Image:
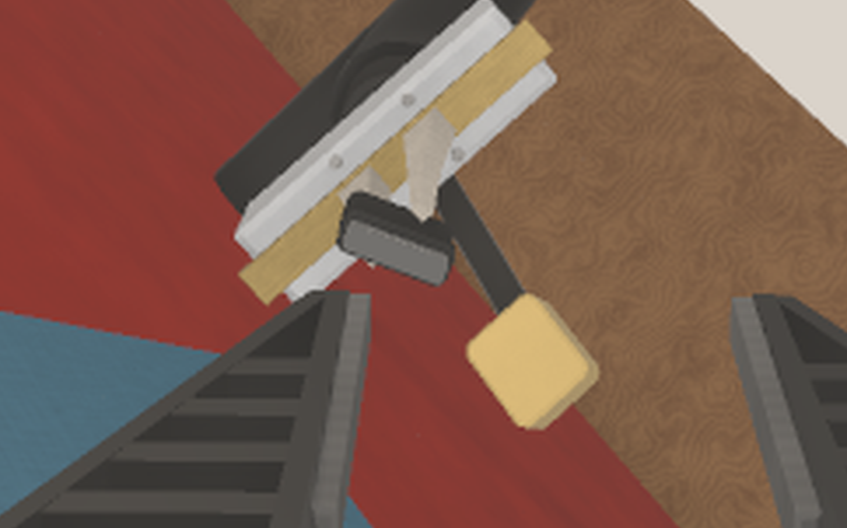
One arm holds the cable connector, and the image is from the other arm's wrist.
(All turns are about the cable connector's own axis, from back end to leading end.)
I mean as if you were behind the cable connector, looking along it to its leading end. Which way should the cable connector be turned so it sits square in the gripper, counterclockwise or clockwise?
Counterclockwise
